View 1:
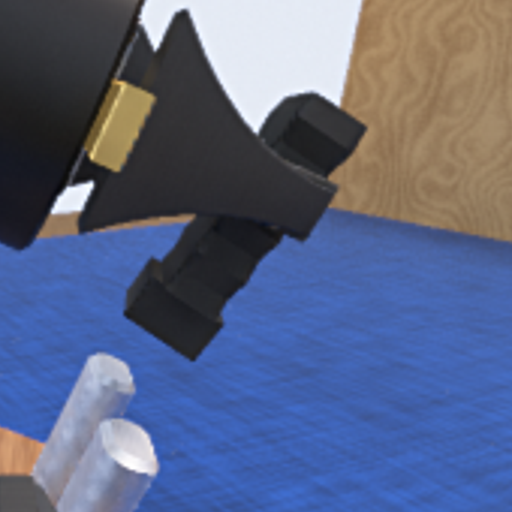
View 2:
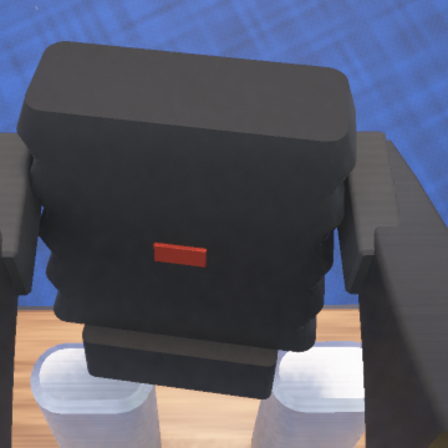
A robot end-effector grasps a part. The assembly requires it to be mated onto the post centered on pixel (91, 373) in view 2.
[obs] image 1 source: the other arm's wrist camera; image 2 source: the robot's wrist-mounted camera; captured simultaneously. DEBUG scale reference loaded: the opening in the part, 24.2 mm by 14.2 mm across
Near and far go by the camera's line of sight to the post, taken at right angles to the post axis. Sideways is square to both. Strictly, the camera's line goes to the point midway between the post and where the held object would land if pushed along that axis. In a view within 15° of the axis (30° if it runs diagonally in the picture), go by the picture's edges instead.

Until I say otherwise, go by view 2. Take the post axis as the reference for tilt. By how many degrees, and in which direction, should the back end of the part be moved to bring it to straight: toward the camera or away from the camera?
9.4°, toward the camera
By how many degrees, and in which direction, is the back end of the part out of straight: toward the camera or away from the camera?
9.4°, away from the camera
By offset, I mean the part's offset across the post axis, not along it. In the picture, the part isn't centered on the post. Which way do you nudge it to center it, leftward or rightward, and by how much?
Leftward, 18.1 mm
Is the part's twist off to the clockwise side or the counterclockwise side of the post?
clockwise
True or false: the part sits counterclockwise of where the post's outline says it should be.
False.
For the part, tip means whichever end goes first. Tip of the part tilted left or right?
Left
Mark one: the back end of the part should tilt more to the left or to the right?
left
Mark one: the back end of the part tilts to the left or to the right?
right
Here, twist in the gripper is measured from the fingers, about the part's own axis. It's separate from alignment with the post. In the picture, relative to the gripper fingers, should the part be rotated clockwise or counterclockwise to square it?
It should be rotated counterclockwise.
